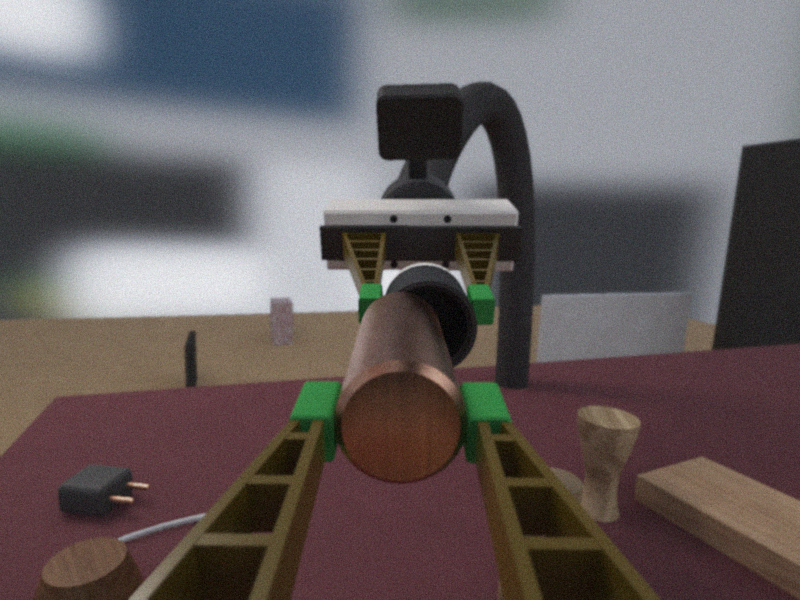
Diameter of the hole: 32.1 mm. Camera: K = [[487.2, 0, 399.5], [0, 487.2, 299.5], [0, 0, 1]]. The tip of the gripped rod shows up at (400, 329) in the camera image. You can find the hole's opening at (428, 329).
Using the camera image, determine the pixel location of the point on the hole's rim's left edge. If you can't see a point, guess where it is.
(388, 331)
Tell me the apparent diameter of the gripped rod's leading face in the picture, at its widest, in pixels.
68 px
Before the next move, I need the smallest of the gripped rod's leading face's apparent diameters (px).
65 px
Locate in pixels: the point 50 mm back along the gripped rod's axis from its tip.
(400, 373)
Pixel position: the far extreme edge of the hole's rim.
(429, 366)
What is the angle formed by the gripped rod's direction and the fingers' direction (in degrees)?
6 deg
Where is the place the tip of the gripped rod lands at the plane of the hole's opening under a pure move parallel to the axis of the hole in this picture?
(400, 328)
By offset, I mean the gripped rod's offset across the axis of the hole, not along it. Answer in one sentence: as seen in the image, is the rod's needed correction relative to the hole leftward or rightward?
Its needed correction is rightward.
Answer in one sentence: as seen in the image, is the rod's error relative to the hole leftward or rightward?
Its error is leftward.
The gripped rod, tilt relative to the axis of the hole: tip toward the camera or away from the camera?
Away
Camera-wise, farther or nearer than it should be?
Nearer
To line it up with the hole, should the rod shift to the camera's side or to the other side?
the other side
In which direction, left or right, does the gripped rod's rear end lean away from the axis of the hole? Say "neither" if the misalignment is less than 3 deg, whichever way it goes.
neither
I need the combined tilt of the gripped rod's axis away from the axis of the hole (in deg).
2 deg
